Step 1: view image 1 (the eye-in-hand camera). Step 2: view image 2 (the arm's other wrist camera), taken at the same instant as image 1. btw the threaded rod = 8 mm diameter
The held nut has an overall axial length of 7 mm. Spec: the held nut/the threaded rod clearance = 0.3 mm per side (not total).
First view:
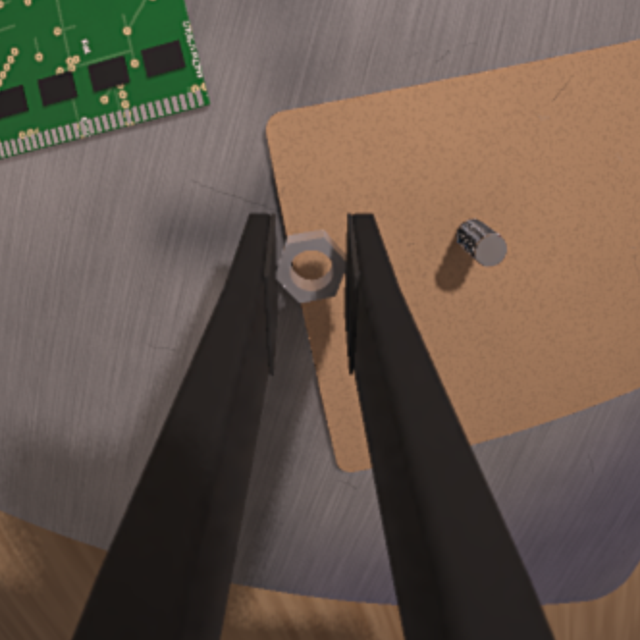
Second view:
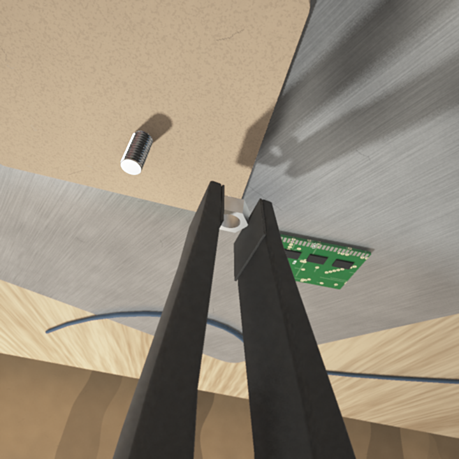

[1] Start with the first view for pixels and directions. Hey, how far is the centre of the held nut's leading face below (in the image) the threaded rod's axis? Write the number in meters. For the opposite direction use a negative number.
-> 0.0003
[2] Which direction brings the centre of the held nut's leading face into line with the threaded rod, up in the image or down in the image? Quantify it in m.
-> Up, 0.0003 m
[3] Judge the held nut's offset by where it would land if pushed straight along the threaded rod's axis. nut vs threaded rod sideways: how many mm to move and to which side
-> 39.5 mm, right
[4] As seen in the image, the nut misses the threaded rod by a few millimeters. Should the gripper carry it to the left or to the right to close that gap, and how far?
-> To the right, 39.5 mm
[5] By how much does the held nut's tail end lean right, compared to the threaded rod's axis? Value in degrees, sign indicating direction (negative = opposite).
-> -1
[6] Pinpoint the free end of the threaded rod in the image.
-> (491, 250)
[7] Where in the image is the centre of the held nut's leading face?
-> (311, 260)
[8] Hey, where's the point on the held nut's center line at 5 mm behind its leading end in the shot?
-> (311, 268)
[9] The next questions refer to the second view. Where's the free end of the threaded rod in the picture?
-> (131, 167)
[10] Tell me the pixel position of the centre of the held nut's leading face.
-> (231, 207)
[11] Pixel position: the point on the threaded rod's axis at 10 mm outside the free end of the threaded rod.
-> (122, 188)
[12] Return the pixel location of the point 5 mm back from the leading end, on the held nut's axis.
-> (229, 217)
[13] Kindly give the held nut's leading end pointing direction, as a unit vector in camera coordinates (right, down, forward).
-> [0.12, -0.81, 0.57]
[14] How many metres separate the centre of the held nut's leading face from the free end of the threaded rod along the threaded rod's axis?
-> 0.0012 m
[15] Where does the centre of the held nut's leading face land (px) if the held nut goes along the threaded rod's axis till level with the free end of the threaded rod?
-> (231, 204)
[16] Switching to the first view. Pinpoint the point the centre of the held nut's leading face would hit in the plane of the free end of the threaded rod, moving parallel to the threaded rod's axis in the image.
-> (311, 259)
